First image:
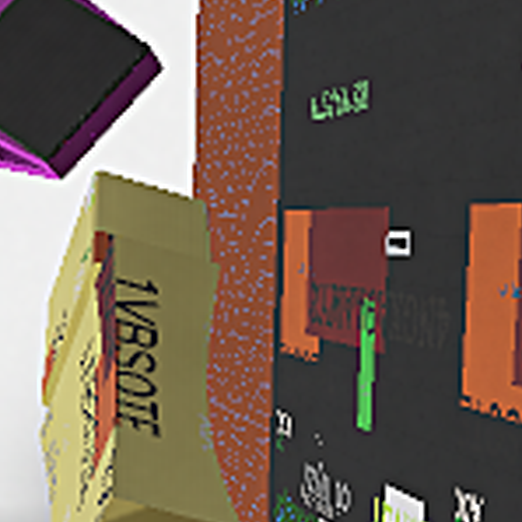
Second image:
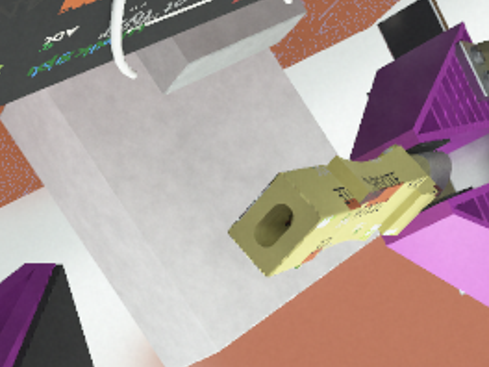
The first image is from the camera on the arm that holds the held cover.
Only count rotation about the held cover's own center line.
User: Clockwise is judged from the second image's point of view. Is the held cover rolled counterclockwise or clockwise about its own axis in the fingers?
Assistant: counterclockwise
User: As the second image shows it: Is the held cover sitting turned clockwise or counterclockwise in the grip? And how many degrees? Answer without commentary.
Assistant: counterclockwise, 18°
